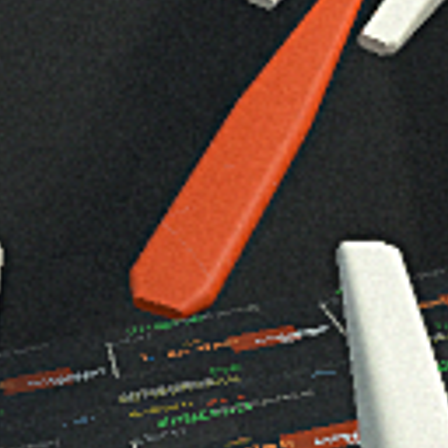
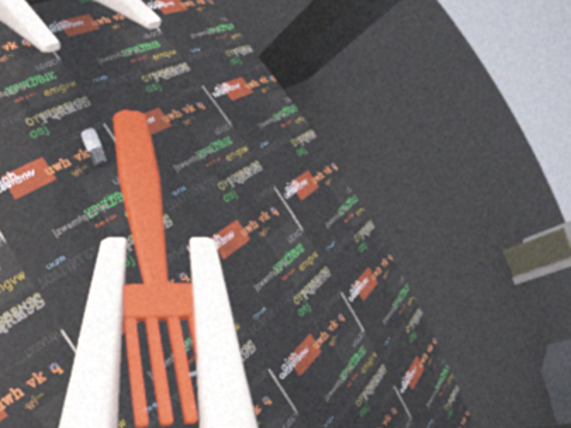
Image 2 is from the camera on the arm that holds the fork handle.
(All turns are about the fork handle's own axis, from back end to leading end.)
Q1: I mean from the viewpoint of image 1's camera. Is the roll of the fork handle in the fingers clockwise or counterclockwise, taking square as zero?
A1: Counterclockwise
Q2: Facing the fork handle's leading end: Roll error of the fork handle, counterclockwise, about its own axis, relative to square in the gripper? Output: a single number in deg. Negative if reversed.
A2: +7
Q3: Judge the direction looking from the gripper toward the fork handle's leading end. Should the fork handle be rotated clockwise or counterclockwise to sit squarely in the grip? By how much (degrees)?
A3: Counterclockwise, 7°
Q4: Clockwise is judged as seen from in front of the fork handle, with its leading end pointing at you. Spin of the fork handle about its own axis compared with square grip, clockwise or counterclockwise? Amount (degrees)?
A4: Counterclockwise, 7°
